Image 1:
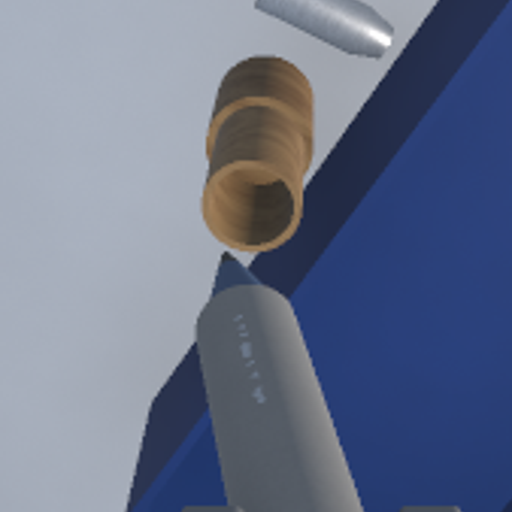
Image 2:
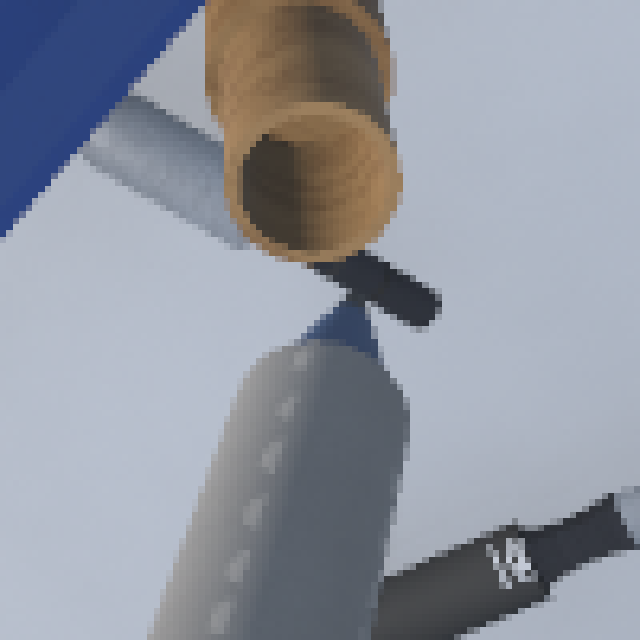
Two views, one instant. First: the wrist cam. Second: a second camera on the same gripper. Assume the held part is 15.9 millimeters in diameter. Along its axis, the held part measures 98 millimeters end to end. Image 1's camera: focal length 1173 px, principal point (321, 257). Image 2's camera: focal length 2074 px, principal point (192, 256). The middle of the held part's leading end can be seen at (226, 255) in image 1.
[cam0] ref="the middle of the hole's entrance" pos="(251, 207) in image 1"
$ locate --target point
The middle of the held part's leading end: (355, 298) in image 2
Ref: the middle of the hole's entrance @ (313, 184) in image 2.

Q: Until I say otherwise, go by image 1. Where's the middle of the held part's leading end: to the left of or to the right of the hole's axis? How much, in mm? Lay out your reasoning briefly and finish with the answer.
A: Leading end at (226, 255), hole at (251, 207)
Gap along the axis ≈ 24.3 mm
Pushed straight in, it lands at (235, 200)
Its miss has a component of 17.2 px left
Scale that way ≈ 5.14 px/mm
Offset = 17.2 / 5.14 = 3.3 mm
So: left, 3.3 mm
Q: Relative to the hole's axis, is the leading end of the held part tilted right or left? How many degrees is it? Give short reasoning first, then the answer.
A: Leading end at (226, 255)
50 mm back along its center line: (269, 415)
If it were straight, that would be at (200, 415)
The difference has a component of 68.8 px right
At about 7.23 px/mm, that's 68.8 / 7.23 = 9.5 mm
Its back end leans asin(9.5 / 50) = 11° that way, so its leading end points left
So: left, 11°
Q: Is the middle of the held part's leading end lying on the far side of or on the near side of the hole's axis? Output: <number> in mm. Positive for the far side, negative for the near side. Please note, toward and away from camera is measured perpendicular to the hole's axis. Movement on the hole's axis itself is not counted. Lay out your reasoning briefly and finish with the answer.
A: Image 1: leading end at (226, 255), hole at (251, 207)
Image 2: leading end at (355, 298), hole at (313, 184)
Let g be the gap along the axis, d the offset away from image 1's camera, and s the offset to the right in image 1
s ≈ -3.3 mm
In image 1 it looks 9.1 mm out along the axis: 0.41 g + 0.91 d + 0.02 s = 9.1
In image 2 it looks 11.9 mm out along the axis: 0.41 g - 0.84 d - 0.36 s = 11.9
Solving: g = 24.3 mm, d = -0.9 mm
So: -0.9
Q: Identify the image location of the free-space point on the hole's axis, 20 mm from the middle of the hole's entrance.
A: (245, 251)
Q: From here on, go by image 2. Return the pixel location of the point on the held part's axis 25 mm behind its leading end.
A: (322, 415)
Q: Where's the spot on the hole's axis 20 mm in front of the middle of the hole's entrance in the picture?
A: (323, 264)
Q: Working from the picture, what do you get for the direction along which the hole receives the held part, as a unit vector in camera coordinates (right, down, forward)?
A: [0.00, -0.44, 0.90]
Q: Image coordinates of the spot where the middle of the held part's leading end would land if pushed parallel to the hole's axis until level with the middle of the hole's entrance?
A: (339, 198)
